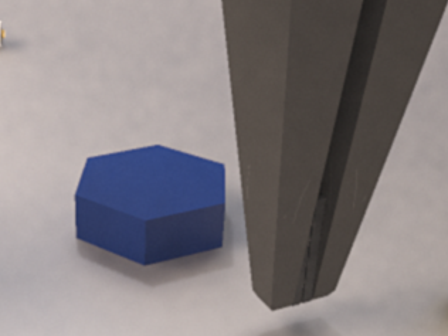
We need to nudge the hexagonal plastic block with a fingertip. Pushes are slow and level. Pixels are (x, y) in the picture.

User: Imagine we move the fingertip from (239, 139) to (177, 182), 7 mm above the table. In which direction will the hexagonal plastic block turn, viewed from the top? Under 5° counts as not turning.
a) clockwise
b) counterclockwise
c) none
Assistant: c
